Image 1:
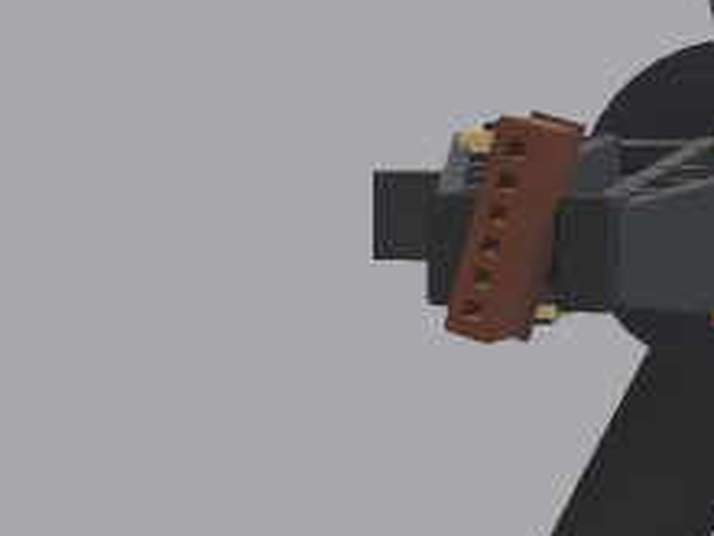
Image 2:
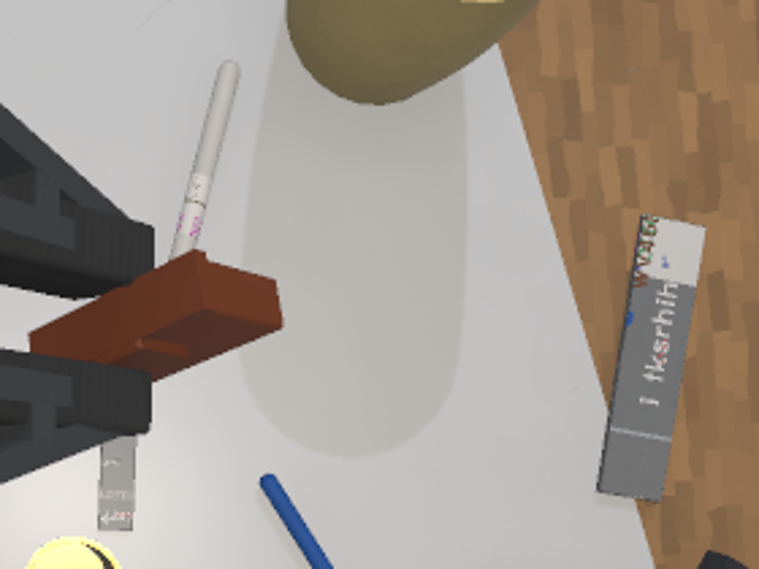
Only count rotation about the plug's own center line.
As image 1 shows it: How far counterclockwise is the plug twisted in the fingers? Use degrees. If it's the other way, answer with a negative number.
-14.2
